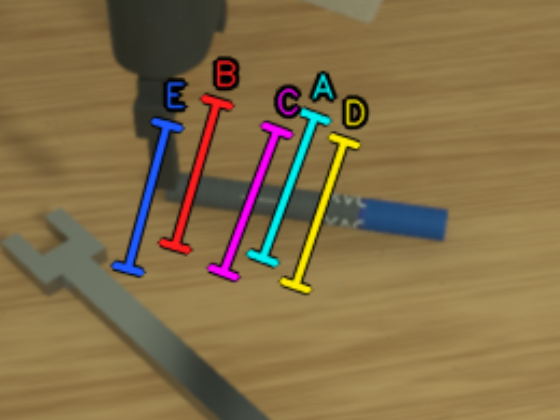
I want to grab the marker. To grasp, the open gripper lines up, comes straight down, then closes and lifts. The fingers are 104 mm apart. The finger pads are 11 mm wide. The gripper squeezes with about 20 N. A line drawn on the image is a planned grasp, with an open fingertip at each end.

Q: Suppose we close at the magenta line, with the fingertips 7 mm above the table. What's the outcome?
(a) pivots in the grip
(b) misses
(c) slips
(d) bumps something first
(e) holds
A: e
